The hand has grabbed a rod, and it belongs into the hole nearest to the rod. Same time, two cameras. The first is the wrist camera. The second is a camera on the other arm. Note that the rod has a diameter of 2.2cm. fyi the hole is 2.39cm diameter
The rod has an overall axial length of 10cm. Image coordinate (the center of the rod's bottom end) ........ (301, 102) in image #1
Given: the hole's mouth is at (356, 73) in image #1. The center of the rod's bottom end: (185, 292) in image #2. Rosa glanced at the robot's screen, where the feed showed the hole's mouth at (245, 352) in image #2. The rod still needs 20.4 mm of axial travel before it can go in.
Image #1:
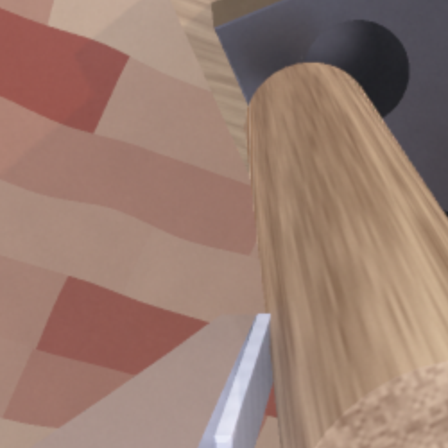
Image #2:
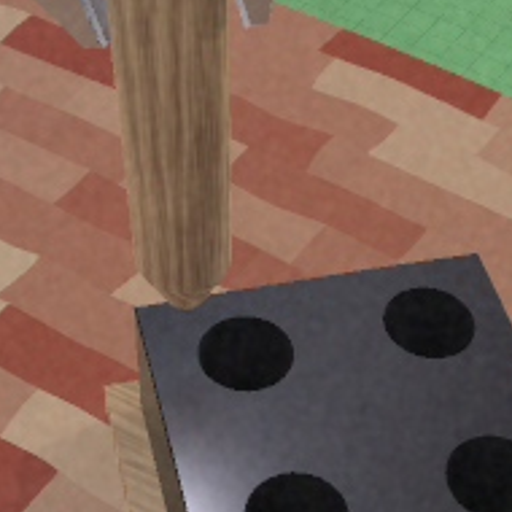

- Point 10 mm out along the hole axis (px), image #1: (366, 83)
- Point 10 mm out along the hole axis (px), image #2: (246, 326)
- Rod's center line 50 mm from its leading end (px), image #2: (175, 135)
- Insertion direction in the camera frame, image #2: [0.03, 0.54, 0.84]
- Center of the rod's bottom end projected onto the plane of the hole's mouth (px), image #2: (186, 347)
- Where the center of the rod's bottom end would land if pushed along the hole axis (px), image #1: (289, 79)
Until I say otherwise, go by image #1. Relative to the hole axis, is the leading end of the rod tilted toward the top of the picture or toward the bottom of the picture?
Up
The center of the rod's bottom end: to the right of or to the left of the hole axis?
Left
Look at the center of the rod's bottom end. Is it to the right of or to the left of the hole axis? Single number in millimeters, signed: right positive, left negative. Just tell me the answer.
-14.7
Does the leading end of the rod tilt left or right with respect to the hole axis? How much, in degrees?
Right, 1.2 degrees
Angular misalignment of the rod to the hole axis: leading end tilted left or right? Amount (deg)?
Right, 1.2 degrees
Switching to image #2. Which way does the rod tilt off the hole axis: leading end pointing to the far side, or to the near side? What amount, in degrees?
Far side, 2.0 degrees
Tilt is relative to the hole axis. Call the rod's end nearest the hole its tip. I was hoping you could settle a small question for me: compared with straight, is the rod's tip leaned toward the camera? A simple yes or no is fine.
No
